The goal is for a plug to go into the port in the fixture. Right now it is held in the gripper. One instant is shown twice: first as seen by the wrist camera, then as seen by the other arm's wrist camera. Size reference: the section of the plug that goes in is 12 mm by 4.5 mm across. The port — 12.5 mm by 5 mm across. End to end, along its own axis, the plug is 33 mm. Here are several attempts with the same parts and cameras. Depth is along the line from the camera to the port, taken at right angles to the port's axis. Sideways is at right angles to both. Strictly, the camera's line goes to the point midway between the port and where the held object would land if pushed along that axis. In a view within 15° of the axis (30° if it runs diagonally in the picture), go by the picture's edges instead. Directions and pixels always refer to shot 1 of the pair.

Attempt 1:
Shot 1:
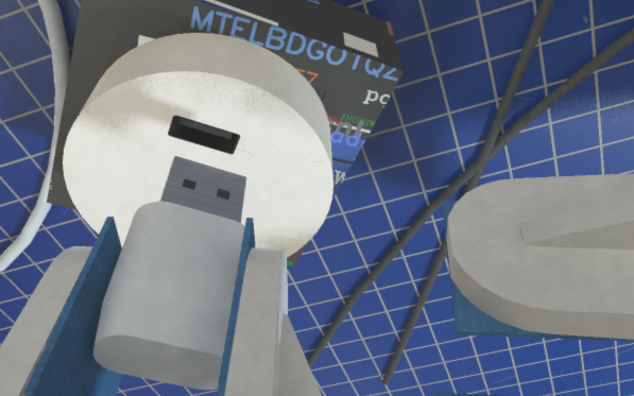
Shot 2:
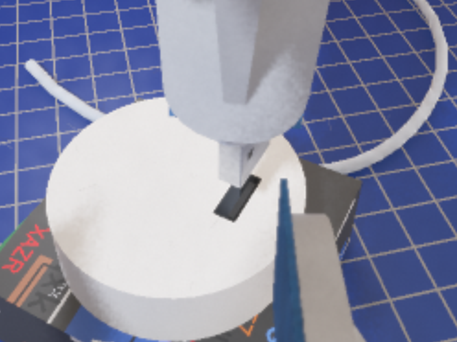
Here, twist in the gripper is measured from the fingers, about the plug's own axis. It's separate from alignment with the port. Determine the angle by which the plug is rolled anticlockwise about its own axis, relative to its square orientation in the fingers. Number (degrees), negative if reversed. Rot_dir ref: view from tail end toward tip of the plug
-22.6

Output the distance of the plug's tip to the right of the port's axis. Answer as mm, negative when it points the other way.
2

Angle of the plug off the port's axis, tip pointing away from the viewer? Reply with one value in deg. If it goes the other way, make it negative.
0.0

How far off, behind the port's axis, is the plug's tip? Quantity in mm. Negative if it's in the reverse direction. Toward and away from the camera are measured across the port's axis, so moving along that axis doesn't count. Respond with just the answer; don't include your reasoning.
-2

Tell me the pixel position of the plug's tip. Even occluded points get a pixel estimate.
(207, 175)

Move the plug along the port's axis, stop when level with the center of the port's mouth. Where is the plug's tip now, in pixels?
(218, 129)

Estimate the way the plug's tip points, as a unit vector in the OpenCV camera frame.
[-0.01, -0.57, 0.82]

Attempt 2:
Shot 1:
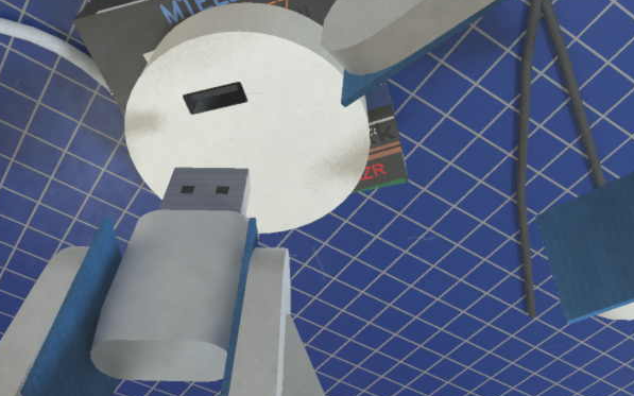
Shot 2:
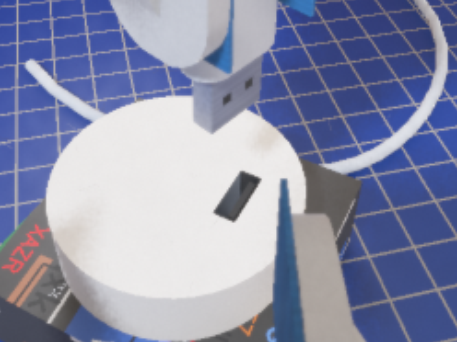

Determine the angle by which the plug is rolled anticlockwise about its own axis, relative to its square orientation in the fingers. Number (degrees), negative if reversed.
0.0

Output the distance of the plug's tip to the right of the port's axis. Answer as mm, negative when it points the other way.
4

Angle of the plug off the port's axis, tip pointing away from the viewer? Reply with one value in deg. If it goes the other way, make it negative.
-0.3

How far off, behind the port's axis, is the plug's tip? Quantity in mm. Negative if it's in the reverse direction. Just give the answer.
-2

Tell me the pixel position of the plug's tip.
(213, 177)

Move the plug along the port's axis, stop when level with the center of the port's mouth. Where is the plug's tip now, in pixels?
(234, 97)

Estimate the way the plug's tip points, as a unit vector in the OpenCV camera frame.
[0.03, -0.55, 0.83]

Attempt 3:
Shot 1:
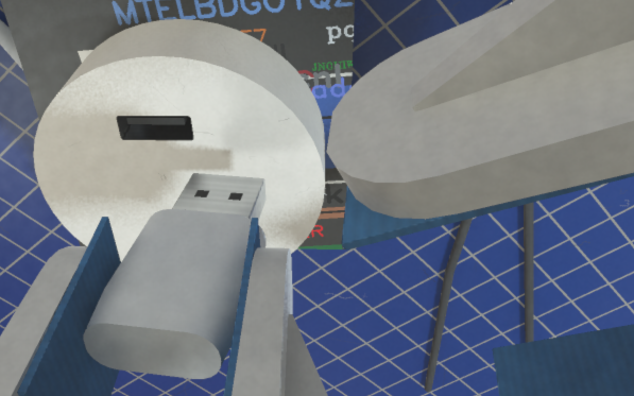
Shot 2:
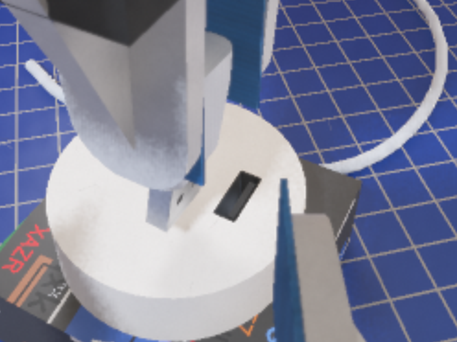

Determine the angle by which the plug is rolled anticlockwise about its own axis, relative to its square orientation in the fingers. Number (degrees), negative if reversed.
-0.3

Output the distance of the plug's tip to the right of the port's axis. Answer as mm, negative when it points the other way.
14

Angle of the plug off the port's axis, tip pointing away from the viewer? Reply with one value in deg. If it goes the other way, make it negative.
2.4

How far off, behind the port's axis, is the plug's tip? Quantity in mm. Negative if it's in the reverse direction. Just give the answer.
2

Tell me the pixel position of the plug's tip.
(229, 186)

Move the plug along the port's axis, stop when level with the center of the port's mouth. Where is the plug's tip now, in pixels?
(235, 160)

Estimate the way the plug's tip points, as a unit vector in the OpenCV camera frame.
[0.13, -0.47, 0.87]

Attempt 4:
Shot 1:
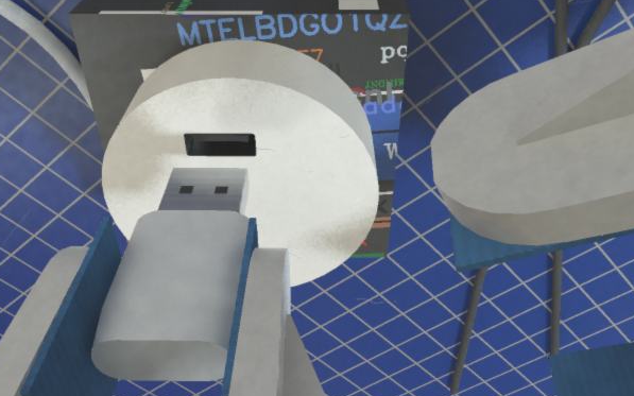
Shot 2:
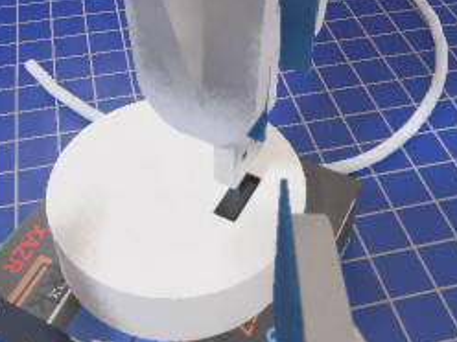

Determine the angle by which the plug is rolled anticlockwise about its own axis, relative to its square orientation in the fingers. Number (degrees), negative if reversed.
0.0

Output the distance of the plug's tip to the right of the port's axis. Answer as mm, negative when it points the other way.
0

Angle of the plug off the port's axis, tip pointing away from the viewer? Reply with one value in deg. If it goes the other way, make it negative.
0.0

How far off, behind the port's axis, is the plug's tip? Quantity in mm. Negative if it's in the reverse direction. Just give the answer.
0

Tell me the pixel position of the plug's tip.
(211, 177)

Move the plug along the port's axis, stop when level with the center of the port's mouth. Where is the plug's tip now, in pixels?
(220, 145)

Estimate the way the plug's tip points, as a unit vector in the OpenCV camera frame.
[0.01, -0.55, 0.84]

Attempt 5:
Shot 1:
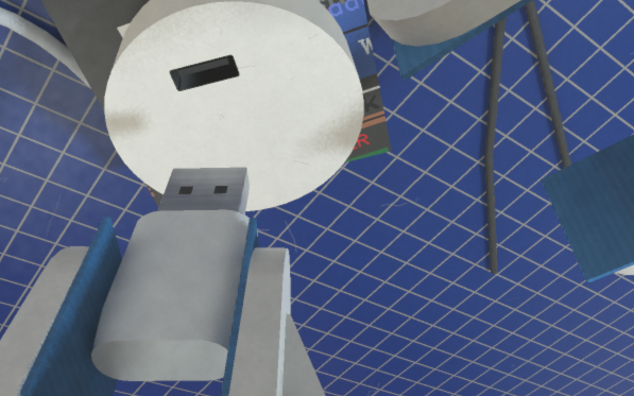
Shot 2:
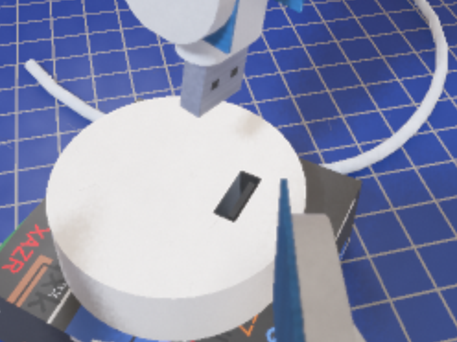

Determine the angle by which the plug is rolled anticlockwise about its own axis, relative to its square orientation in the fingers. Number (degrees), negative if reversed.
1.7

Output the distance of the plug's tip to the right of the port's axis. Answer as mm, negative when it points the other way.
2

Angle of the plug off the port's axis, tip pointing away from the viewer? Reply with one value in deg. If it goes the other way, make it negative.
2.0

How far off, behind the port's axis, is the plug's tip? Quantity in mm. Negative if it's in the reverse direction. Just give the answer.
5

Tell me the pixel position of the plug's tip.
(211, 177)

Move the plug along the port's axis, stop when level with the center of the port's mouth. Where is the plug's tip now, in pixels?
(215, 97)

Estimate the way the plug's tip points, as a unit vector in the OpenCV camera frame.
[0.01, -0.55, 0.84]
